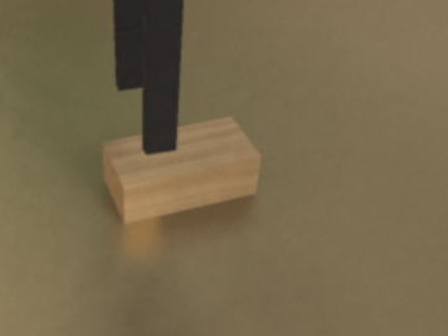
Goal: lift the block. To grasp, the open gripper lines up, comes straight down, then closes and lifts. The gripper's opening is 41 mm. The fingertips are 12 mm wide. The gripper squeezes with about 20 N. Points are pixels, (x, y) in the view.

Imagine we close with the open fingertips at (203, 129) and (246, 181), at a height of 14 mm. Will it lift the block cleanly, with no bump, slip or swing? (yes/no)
yes
